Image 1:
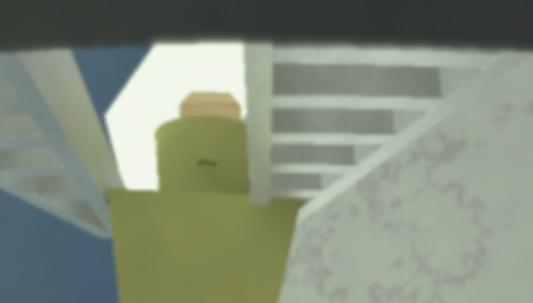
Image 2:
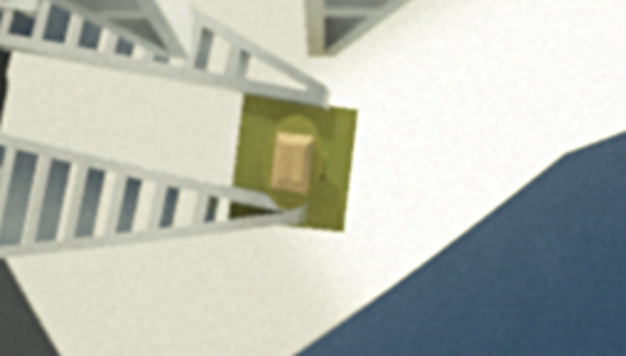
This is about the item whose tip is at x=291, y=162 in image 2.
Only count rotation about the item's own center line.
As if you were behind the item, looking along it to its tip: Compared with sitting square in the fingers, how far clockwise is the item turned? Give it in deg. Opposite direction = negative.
5
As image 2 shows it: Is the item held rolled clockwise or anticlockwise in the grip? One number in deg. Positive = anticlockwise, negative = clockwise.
5
